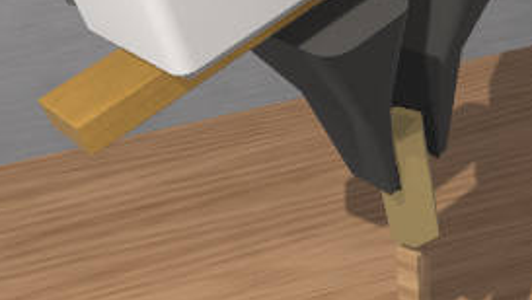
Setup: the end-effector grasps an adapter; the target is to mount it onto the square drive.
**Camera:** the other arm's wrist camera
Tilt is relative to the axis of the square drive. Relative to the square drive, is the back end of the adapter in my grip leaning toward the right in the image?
No
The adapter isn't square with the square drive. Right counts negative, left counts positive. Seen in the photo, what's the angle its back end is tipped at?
6°
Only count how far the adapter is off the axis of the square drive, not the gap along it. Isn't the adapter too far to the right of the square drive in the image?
Yes
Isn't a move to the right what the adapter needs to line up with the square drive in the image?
No
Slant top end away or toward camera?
away
